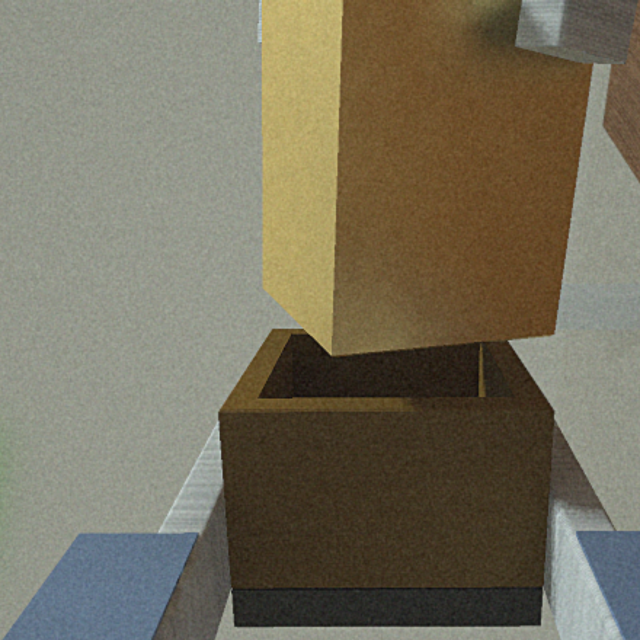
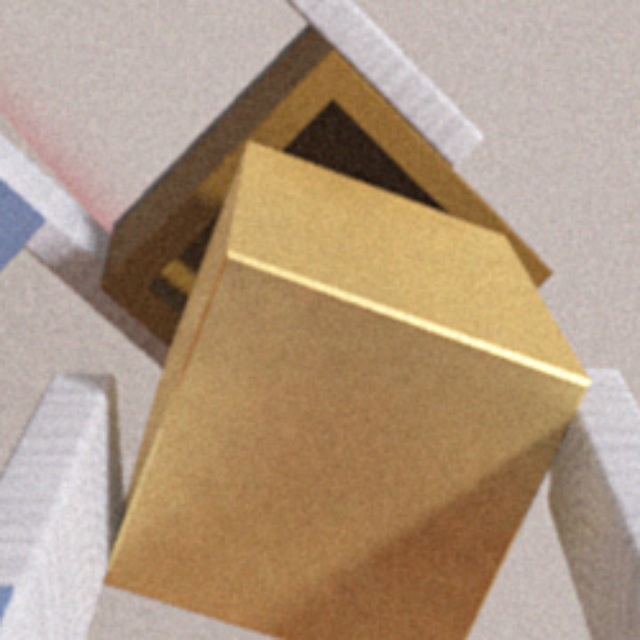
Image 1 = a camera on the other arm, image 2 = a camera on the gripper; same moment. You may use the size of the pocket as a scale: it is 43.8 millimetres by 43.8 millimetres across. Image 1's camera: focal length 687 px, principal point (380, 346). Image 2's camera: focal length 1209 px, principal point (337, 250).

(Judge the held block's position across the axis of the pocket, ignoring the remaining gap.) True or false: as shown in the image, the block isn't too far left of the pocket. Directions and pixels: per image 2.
False

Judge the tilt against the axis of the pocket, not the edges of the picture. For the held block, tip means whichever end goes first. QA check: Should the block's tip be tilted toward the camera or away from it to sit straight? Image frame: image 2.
The tip should be tilted 2° toward the camera.

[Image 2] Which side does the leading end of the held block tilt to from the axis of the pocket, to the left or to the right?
right

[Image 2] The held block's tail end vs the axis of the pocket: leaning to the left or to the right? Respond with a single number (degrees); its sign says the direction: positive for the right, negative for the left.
-5

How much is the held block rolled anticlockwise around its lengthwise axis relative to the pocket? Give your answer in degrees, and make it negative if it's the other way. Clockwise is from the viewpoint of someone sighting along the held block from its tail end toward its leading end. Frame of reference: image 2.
24

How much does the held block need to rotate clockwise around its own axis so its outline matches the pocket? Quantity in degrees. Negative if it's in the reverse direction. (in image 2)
24

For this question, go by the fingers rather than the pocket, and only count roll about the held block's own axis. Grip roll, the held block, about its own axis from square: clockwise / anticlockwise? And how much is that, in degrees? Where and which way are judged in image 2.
clockwise, 22°

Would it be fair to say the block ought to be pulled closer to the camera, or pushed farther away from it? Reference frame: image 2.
pulled
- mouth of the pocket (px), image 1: (385, 360)
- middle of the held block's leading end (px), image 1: (397, 311)
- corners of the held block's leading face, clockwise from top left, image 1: (265, 290), (441, 281), (550, 336), (333, 357)
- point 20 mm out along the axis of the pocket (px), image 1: (385, 261)
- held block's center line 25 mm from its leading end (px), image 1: (405, 182)
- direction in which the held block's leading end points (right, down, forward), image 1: [-0.05, 0.94, 0.33]
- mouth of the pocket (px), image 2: (332, 281)
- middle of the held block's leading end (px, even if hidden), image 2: (328, 310)
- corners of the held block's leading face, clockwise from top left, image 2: (250, 144), (500, 237), (400, 463), (161, 381)
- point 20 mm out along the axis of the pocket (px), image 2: (346, 321)
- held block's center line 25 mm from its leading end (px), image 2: (332, 369)
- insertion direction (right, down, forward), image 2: [-0.12, -0.28, 0.95]
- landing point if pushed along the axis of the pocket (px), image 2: (322, 290)
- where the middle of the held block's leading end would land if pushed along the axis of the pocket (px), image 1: (397, 360)

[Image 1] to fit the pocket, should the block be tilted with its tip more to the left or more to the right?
right

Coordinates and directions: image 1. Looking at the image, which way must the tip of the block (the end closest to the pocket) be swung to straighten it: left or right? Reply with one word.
right
